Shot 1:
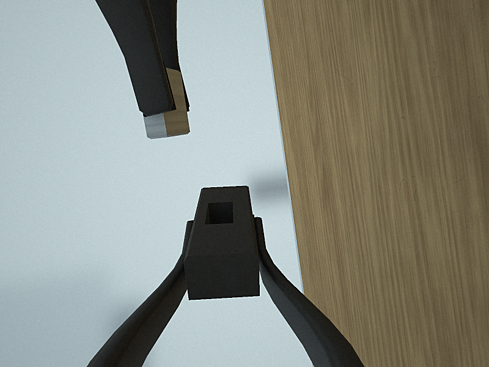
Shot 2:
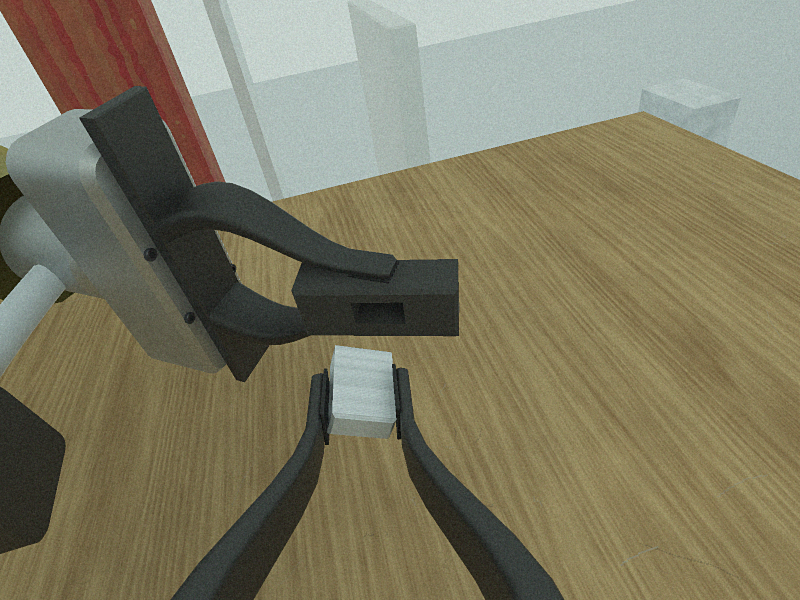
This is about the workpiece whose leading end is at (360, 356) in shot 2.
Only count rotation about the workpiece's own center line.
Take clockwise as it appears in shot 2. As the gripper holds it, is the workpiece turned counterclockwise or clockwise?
clockwise

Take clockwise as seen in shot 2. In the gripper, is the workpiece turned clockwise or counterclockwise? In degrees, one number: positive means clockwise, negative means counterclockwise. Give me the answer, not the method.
16
